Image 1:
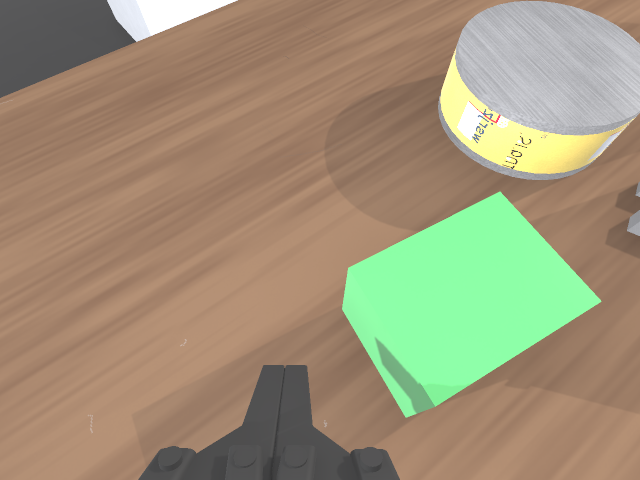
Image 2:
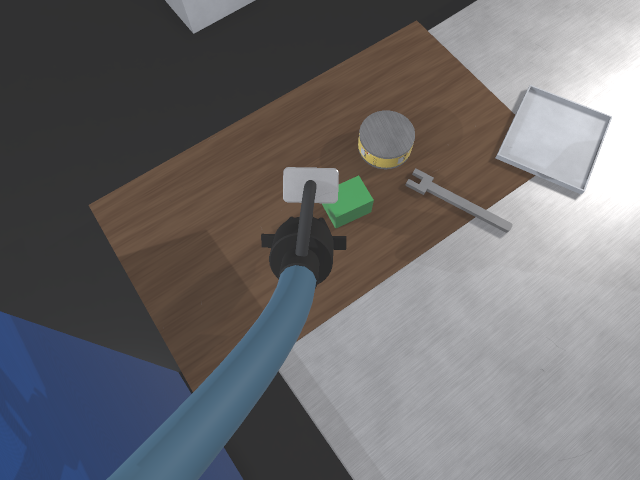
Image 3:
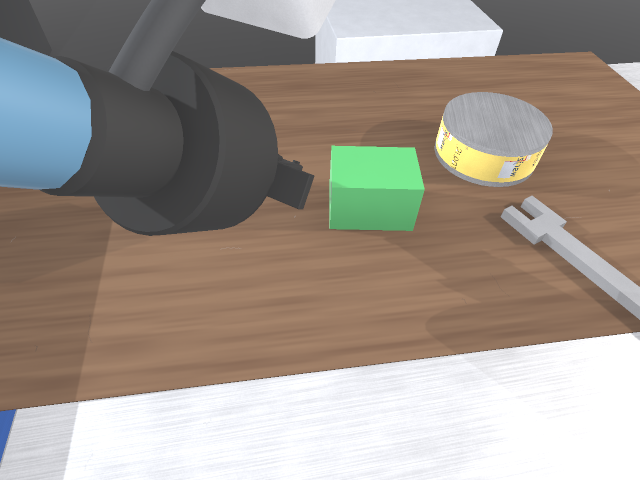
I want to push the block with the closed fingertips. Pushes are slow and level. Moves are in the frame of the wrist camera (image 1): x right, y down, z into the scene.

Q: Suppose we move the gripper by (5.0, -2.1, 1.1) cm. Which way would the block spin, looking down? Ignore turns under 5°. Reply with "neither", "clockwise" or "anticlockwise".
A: neither

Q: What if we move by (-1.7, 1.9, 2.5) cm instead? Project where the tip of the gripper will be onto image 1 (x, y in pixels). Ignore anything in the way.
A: (243, 410)

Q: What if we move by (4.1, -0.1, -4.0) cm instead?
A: (494, 457)

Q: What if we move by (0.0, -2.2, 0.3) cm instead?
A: (286, 304)

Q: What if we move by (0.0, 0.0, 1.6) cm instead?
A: (290, 364)
